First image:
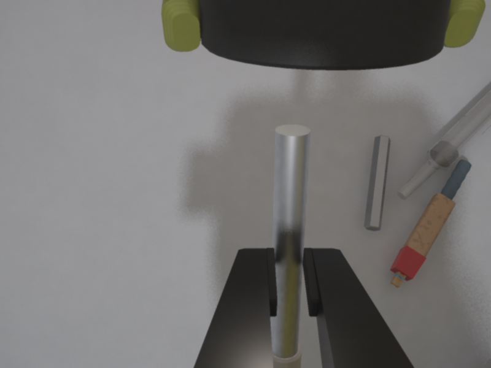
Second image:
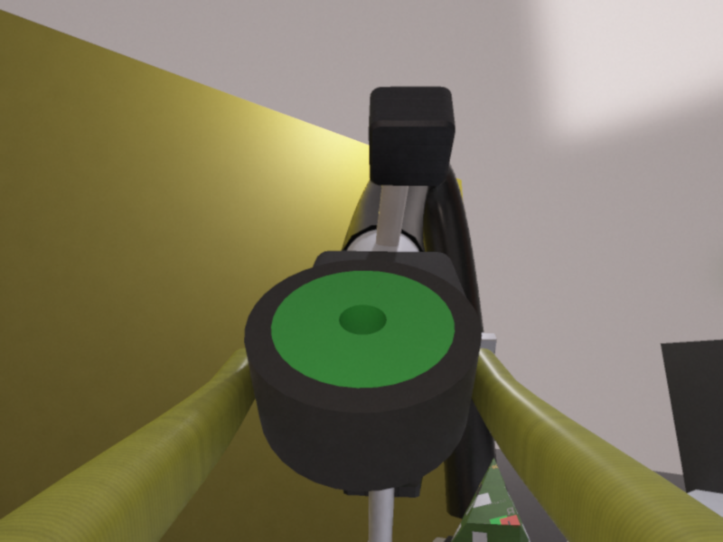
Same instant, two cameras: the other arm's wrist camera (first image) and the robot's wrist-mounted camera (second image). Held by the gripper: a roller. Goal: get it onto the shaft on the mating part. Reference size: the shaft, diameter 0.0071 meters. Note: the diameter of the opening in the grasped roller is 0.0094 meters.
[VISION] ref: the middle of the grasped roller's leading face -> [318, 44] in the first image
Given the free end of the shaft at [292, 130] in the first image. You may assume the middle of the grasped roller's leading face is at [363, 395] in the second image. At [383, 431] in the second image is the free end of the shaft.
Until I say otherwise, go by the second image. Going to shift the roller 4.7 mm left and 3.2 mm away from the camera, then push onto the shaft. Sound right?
No. That move goes the wrong way. Shift the roller 4.7 mm right and 3.2 mm away from the camera. Then guide it straight on.

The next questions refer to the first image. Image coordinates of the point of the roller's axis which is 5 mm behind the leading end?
[320, 17]

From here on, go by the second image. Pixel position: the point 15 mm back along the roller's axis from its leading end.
[363, 345]

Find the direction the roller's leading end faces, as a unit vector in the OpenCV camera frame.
[0.01, 0.84, 0.54]

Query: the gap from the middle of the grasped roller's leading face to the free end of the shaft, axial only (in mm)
16.4

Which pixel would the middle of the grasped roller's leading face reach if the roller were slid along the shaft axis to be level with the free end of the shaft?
[364, 442]

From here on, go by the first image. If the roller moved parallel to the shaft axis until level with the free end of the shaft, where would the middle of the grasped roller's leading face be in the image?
[313, 124]

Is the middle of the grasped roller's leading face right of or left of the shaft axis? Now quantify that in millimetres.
4.2 mm right
